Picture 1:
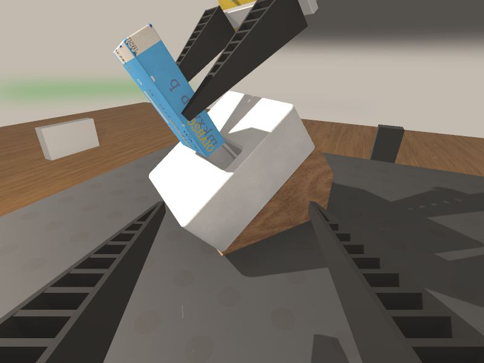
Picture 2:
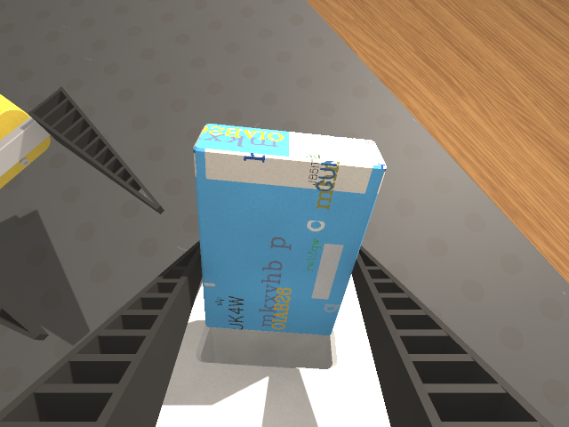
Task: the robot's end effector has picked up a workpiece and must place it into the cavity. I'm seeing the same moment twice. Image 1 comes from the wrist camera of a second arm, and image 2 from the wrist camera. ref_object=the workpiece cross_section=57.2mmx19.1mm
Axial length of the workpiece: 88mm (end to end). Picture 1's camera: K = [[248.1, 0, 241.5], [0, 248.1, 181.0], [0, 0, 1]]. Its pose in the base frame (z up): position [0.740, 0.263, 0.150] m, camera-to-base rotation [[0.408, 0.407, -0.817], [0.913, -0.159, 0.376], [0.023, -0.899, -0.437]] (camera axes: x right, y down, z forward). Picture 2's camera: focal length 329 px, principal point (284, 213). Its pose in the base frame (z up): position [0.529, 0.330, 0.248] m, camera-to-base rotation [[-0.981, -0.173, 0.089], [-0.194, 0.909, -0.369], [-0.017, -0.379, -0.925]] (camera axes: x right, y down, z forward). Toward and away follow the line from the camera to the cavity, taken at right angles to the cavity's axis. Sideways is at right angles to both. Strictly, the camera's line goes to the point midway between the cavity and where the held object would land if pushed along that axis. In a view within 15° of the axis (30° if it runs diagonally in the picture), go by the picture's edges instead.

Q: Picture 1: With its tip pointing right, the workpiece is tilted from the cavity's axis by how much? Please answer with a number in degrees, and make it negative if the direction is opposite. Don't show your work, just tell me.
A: -8

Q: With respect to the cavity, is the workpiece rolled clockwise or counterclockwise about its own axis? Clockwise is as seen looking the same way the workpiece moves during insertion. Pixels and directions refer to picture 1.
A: Counterclockwise

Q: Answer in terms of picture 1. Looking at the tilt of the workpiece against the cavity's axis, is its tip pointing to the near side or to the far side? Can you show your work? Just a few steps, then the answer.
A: If it were straight, the workpiece would be seen about 62° from end-on
It's seen about 69° from end-on
Its tail end leans 69 - 62 = 7° to the far side, so its tip points to the near side
=> Near side

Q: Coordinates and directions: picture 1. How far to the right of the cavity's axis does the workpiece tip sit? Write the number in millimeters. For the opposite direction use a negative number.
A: -5.6

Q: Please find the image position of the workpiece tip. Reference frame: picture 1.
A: (202, 143)

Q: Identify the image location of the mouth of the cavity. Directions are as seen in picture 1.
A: (215, 148)

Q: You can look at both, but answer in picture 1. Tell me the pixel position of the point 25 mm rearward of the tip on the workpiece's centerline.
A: (185, 119)

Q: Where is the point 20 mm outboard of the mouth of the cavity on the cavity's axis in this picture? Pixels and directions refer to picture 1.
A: (201, 133)

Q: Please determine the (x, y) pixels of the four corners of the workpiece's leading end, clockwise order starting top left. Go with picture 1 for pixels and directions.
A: (183, 144), (197, 133), (225, 142), (208, 157)

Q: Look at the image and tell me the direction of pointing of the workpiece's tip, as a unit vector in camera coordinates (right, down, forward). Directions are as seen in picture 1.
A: [0.46, 0.70, 0.55]

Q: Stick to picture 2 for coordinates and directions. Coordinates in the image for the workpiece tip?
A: (270, 314)

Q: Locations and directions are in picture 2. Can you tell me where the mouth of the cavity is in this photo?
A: (267, 342)

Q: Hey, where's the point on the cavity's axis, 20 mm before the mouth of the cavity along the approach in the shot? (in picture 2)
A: (267, 310)

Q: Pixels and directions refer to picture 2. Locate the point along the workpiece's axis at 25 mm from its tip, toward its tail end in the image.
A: (274, 278)

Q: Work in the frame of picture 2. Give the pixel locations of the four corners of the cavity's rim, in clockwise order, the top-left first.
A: (210, 320), (330, 327), (333, 366), (198, 358)

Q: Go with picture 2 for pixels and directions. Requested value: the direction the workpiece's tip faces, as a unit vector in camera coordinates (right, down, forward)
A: [-0.10, 0.79, 0.60]

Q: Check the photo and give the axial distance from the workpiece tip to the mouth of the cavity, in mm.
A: 12.4 mm

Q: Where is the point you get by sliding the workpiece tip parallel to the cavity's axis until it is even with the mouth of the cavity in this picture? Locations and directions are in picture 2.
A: (269, 333)

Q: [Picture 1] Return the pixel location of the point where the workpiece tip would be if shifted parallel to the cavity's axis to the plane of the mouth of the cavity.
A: (211, 152)
